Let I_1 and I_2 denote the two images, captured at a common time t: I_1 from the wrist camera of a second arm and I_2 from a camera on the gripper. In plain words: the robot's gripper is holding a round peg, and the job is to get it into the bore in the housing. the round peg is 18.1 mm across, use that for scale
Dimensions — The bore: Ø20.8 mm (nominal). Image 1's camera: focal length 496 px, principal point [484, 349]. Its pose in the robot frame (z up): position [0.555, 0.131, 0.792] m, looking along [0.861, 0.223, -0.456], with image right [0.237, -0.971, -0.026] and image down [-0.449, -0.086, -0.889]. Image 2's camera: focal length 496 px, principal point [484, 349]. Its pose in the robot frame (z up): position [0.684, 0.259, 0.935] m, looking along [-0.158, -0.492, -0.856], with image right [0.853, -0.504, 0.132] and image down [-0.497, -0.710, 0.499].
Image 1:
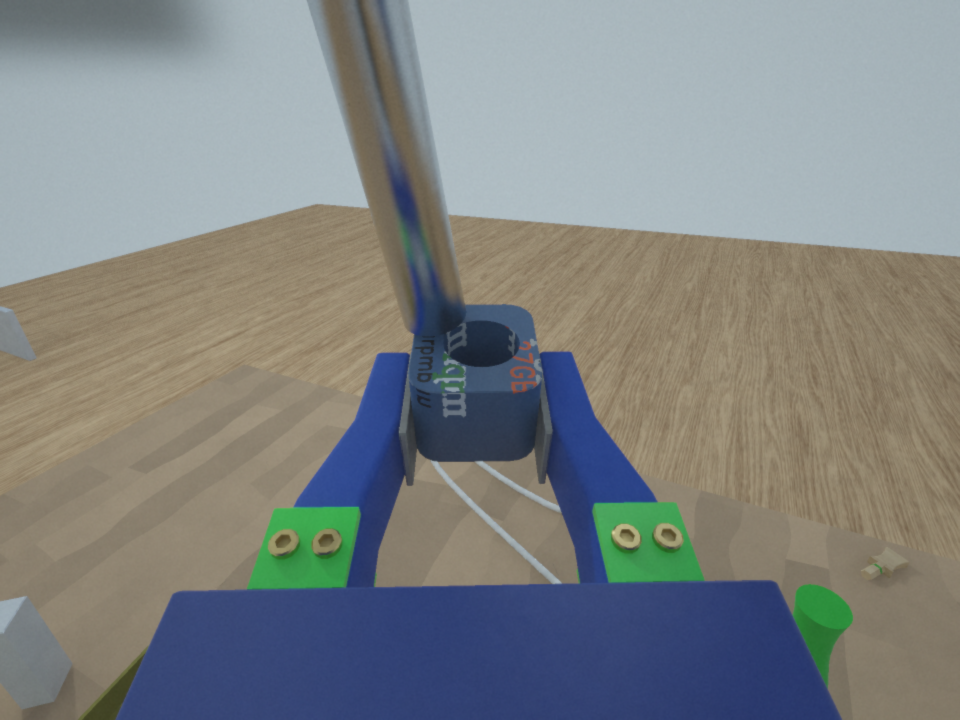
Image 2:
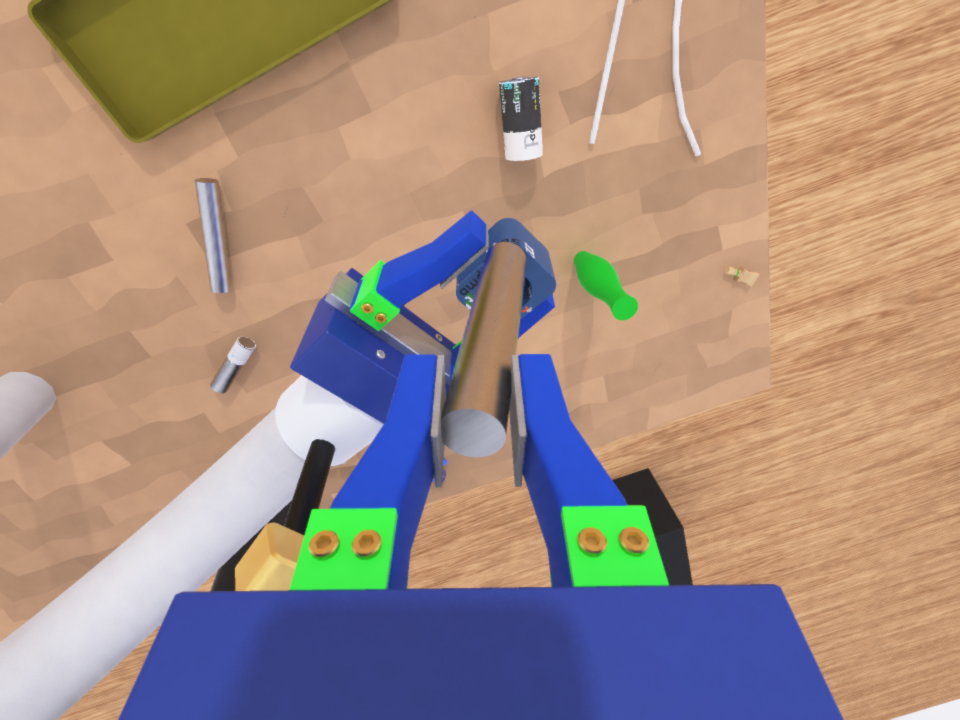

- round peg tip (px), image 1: [434, 315]
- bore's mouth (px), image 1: [481, 342]
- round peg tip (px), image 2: [505, 261]
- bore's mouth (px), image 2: [509, 291]
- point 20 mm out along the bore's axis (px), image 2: [511, 318]
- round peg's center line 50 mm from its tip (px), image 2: [492, 327]
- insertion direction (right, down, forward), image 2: [-0.02, -0.63, 0.77]
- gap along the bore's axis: 2 mm
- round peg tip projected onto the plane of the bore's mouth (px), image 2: [505, 259]
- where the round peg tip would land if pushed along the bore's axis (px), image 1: [435, 321]
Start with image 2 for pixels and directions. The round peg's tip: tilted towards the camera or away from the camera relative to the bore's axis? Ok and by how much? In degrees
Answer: away, 3.7°
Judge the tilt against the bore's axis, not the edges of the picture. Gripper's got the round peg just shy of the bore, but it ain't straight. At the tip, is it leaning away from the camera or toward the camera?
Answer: Away
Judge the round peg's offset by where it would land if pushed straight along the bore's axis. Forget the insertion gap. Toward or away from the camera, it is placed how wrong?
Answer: Too much toward the camera
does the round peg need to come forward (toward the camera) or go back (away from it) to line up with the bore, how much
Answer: back, 17 mm
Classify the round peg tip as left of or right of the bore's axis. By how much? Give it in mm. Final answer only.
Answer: 0 mm
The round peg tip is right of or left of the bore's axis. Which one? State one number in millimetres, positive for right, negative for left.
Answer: 0
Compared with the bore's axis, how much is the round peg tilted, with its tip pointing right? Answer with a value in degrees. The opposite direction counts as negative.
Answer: 7.7
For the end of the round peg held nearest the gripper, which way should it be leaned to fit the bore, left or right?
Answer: right
